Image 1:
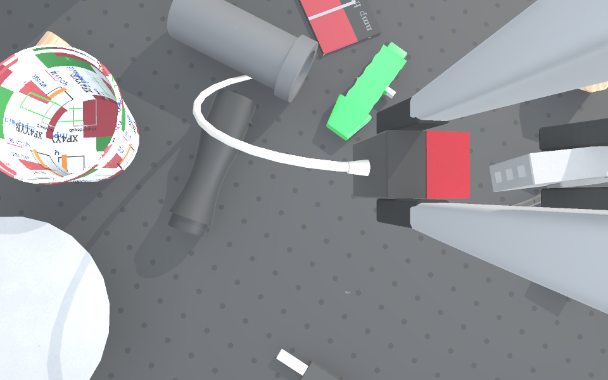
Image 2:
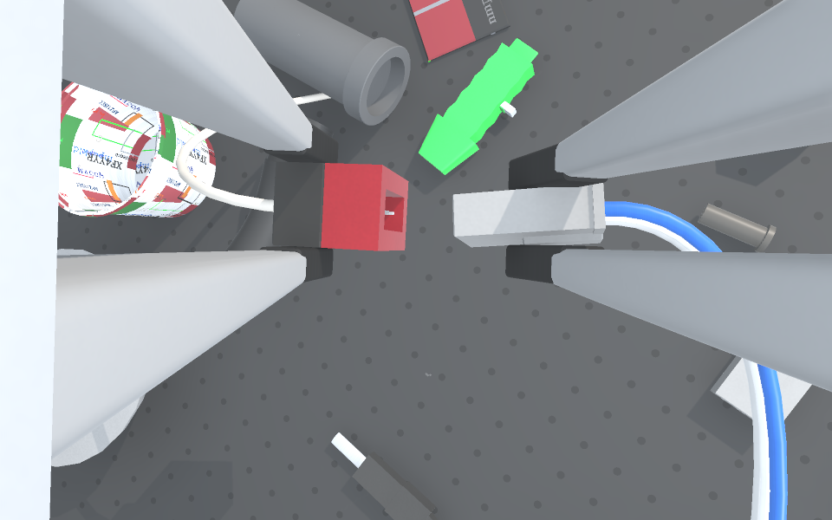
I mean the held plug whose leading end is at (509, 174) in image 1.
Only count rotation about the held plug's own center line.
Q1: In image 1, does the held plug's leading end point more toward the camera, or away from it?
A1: toward

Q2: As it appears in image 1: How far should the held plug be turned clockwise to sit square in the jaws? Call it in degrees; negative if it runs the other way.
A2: +5
